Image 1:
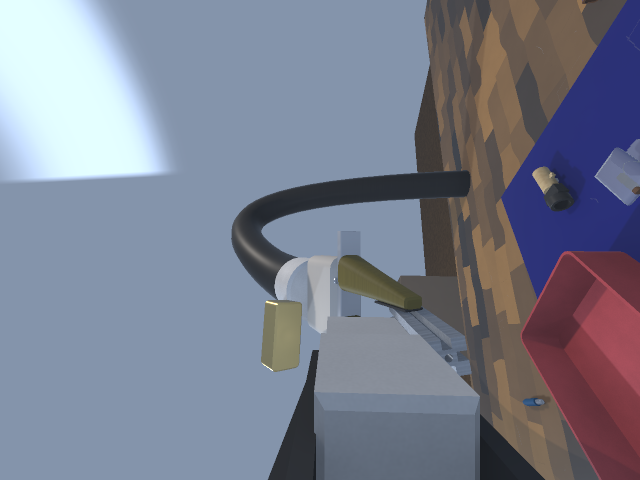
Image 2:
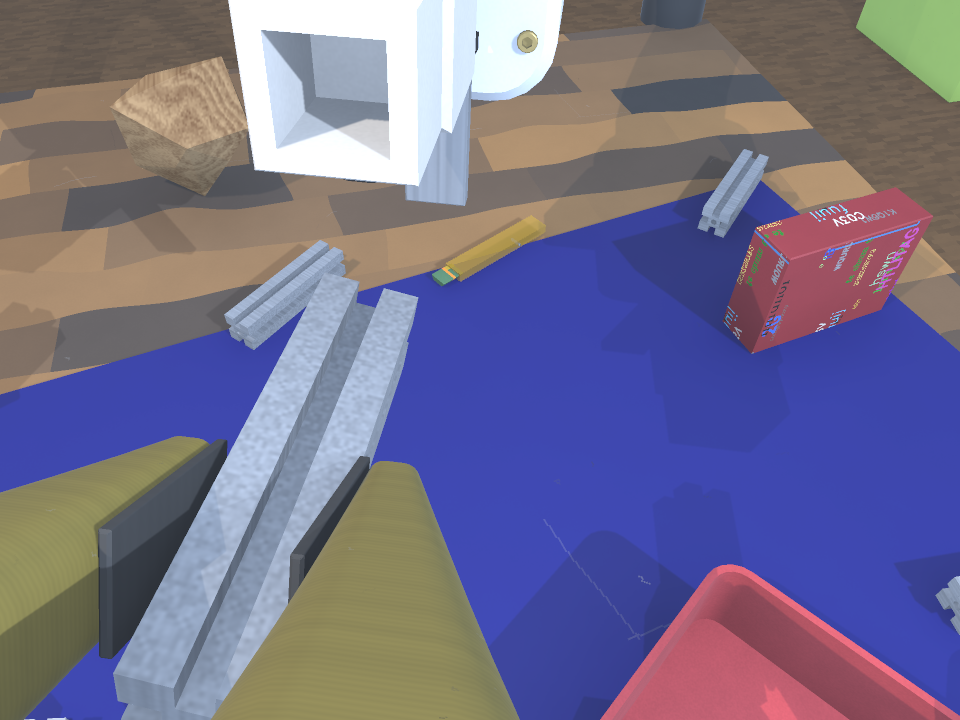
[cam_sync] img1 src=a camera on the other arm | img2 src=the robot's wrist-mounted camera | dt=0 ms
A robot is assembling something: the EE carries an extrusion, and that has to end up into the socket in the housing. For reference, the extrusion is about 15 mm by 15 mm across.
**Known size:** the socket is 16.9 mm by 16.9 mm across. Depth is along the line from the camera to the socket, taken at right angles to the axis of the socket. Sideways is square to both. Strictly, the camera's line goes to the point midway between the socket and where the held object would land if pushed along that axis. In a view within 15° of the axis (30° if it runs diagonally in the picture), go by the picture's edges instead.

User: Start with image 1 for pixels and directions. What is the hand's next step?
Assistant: Roll the extrusion 10.4° counterclockwise, as seen from its rear end. Shift the extrusion 34.7 mm left and 4.6 mm up in the image. Then slide it straight in.
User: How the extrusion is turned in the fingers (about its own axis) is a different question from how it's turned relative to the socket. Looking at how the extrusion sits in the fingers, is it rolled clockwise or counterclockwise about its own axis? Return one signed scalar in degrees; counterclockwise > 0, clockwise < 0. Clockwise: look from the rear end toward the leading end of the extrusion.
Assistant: -10.4
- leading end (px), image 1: (448, 358)
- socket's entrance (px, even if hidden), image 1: (360, 349)
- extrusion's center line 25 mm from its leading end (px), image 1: (424, 334)
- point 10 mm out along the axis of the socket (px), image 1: (357, 339)
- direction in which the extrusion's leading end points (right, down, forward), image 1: [-0.04, 0.01, -1.00]
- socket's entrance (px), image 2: (328, 97)
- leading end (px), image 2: (365, 321)
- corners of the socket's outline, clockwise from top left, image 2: (260, 29), (386, 40), (390, 160), (276, 149)
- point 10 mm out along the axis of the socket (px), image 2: (306, 127)
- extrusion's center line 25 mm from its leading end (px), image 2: (320, 430)
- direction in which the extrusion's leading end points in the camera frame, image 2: [0.14, -0.62, 0.77]
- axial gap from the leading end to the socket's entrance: 5.0 mm
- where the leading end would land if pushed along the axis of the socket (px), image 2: (372, 303)
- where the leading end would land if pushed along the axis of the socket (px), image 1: (455, 364)
